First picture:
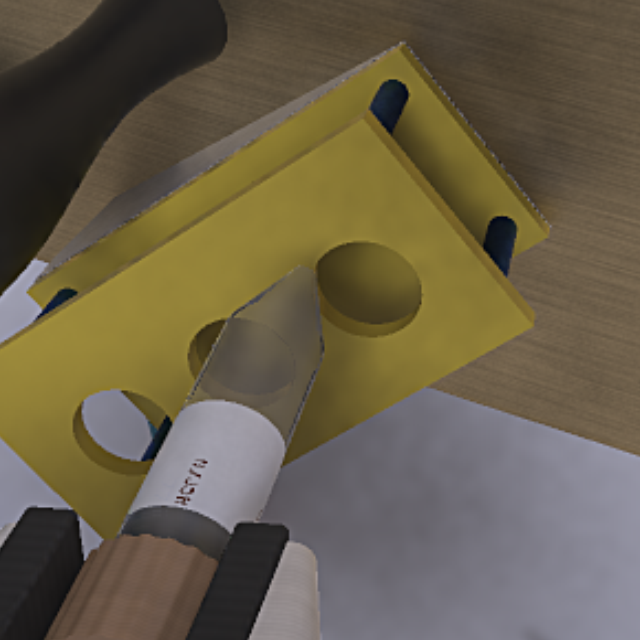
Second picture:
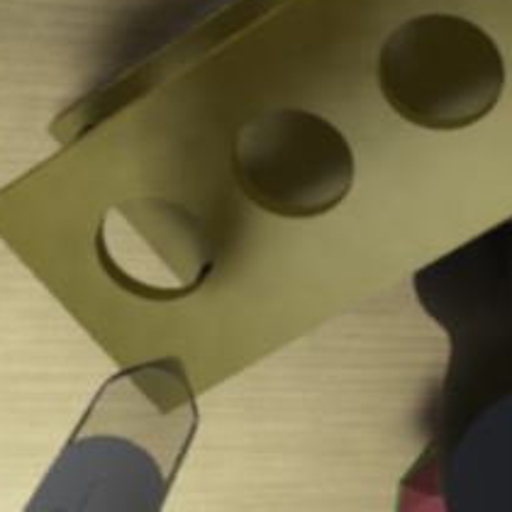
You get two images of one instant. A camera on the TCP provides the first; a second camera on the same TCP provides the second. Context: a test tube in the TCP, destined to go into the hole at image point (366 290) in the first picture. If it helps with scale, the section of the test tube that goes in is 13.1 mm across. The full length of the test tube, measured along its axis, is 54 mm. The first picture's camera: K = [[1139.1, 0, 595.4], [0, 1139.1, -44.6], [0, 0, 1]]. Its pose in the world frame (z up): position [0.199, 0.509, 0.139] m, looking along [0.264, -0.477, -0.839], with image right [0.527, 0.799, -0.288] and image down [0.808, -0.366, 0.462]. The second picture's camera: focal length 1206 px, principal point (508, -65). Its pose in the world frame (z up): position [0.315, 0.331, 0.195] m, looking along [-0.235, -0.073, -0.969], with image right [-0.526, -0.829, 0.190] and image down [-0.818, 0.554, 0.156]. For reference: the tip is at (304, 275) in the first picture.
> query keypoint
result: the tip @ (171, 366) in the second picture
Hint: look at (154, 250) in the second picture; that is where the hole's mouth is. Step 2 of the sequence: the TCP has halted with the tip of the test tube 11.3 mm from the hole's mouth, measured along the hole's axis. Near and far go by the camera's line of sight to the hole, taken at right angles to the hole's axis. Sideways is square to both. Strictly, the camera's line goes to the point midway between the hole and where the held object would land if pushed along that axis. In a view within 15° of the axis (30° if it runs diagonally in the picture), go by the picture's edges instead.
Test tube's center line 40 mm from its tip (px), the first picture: (179, 549)
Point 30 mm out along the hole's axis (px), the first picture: (307, 437)
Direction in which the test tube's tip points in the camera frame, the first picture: [0.10, -0.47, 0.87]
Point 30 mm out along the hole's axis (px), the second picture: (68, 398)
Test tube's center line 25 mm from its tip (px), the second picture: (109, 481)
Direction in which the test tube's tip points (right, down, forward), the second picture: [0.00, -0.16, 0.99]
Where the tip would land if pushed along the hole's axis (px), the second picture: (196, 313)
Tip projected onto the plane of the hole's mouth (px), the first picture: (327, 229)

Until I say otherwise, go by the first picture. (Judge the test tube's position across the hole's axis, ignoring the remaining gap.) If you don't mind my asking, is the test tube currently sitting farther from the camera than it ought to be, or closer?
closer

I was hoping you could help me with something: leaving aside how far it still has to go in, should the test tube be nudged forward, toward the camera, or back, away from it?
back

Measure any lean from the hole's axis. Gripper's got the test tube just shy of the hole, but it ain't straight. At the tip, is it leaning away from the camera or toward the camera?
Toward

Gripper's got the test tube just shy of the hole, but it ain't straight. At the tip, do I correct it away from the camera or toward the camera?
Away
